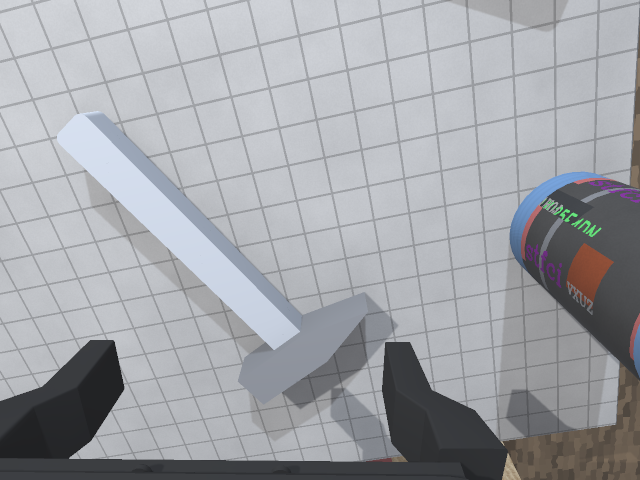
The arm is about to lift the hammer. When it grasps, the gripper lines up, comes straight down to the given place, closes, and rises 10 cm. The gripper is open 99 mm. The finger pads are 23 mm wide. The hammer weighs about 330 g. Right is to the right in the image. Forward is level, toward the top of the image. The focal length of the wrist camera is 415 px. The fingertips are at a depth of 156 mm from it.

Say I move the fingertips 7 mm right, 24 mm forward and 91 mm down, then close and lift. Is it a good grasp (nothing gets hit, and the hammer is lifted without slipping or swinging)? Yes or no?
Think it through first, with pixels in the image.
Open fingertips: (199, 225) and (376, 226)
Their height above the table: 6 mm
Way in: a finger hits the hammer at (179, 251).
Answer: No

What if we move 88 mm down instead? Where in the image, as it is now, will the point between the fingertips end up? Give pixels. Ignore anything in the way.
(276, 266)

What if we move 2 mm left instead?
(246, 366)
